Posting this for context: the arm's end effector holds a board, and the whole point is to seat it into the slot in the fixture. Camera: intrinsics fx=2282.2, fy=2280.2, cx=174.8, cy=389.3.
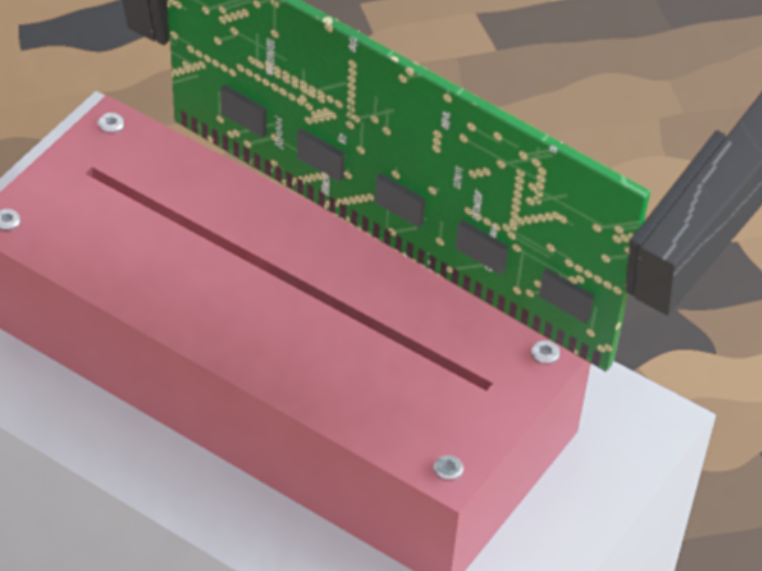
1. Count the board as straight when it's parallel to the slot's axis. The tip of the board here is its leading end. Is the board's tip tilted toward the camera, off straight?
No.
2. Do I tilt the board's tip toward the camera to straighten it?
Yes.
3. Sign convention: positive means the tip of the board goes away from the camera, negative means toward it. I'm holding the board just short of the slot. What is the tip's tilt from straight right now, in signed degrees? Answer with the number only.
5
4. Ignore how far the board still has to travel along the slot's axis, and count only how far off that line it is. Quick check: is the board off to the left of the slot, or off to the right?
It's off to the right.
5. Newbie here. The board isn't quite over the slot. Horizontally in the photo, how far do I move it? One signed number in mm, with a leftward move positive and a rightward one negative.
+16 mm
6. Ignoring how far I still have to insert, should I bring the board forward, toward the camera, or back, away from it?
I should bring it back.
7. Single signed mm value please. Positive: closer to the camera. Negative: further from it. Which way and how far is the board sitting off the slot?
12
